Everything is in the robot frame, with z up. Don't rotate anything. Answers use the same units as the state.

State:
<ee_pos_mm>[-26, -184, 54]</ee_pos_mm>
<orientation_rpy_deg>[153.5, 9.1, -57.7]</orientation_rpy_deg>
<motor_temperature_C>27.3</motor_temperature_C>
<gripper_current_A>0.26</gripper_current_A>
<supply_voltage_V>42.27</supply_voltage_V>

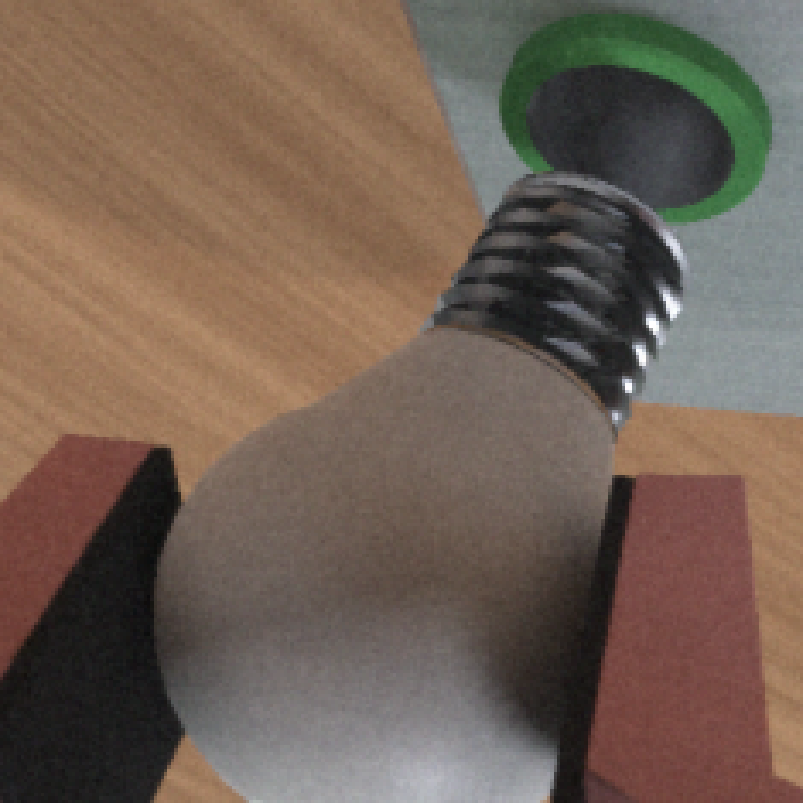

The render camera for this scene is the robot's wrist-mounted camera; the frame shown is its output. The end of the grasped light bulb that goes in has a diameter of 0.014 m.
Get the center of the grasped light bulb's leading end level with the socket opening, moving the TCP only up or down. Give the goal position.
[-26, -184, 45]
